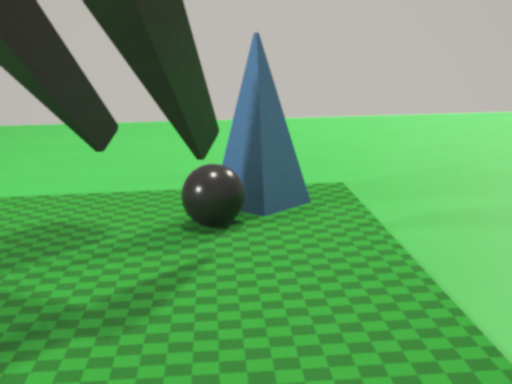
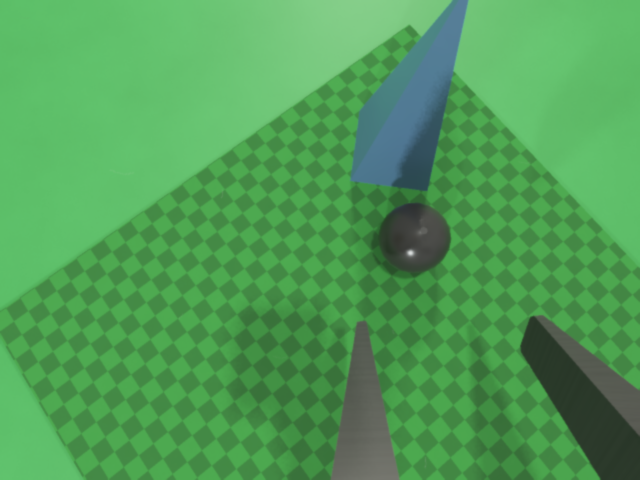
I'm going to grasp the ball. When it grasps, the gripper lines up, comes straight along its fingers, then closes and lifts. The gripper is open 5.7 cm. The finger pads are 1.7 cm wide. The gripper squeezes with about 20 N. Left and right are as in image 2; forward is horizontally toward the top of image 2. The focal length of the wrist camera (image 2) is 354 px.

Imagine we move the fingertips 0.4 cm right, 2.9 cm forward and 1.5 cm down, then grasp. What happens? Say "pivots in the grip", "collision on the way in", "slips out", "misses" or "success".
misses

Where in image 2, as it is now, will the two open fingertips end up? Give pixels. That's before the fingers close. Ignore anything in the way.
(368, 261) and (506, 257)

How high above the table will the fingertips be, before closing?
3.4 cm

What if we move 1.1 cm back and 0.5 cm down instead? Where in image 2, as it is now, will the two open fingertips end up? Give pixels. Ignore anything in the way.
(364, 367) and (520, 361)

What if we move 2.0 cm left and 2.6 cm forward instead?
(310, 265) and (464, 260)

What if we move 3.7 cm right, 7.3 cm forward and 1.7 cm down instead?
(441, 162) and (570, 158)

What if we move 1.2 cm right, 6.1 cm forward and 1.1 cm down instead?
(388, 184) and (524, 180)
